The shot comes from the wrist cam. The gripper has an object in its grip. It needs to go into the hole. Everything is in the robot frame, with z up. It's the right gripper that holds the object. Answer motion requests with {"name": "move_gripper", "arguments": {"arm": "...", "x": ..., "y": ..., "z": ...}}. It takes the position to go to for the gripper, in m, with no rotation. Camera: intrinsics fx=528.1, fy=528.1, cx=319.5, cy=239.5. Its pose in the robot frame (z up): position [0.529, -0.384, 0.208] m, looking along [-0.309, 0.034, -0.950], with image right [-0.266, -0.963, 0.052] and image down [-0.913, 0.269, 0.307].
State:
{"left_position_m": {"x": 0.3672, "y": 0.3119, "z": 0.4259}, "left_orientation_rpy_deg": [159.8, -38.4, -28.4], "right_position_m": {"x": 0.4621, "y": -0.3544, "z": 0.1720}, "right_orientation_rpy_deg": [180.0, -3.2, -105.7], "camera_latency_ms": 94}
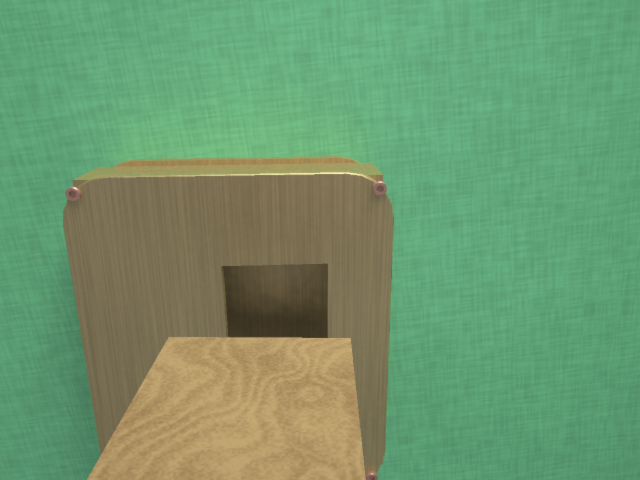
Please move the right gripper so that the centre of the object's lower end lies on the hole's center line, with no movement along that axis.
{"name": "move_gripper", "arguments": {"arm": "right", "x": 0.4489, "y": -0.3514, "z": 0.1720}}
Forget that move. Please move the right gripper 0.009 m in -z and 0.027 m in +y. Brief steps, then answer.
Now at {"x": 0.4621, "y": -0.3544, "z": 0.1720}
Move by {"x": 0.0000, "y": 0.0270, "z": -0.0090}
x: 0.4621 + 0.0000 = 0.4621
y: -0.3544 + 0.0270 = -0.3274
z: 0.1720 - 0.0090 = 0.1630
So: {"name": "move_gripper", "arguments": {"arm": "right", "x": 0.4621, "y": -0.3274, "z": 0.1630}}
